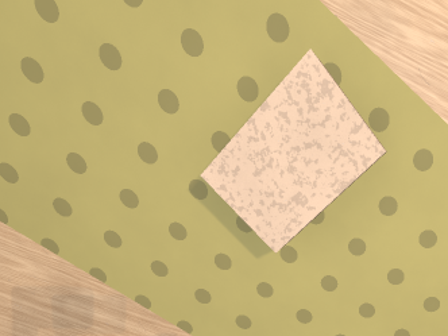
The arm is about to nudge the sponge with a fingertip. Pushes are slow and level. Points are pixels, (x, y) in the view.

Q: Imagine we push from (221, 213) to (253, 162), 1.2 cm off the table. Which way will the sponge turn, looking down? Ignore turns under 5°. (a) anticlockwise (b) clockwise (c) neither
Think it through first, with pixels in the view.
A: In the view, it goes mostly up.
The center of mass is at (296, 163).
The push's line passes left of the center of mass.
Pushing up, left of the center of mass, turns it clockwise.
Answer: b
